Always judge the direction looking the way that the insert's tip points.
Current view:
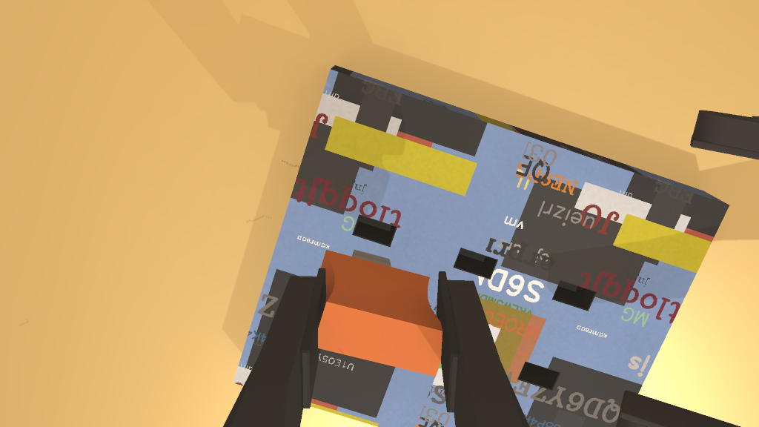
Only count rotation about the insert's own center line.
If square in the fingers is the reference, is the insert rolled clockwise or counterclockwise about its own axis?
Clockwise
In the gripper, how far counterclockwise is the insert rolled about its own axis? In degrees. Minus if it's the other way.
-15.8
